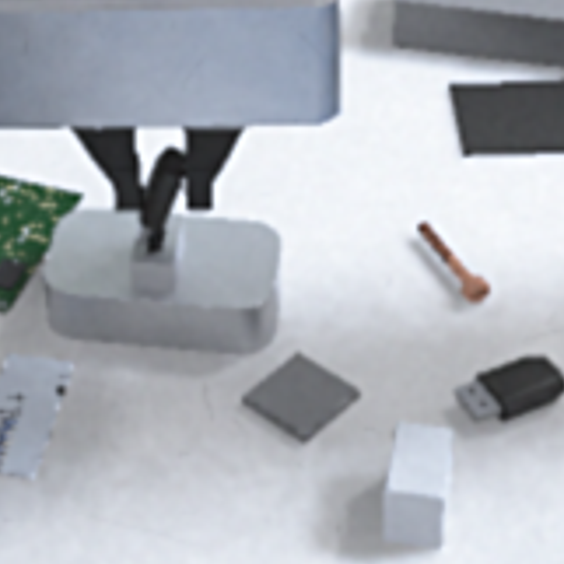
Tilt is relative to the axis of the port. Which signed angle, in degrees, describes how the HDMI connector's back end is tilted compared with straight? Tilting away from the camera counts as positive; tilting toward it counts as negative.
-5.4°
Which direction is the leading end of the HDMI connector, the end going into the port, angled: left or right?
left
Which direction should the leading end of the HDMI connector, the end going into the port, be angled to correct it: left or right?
right
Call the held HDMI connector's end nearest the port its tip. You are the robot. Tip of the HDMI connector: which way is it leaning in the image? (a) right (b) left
b
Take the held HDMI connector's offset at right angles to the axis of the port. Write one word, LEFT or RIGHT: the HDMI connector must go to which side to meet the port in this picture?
RIGHT
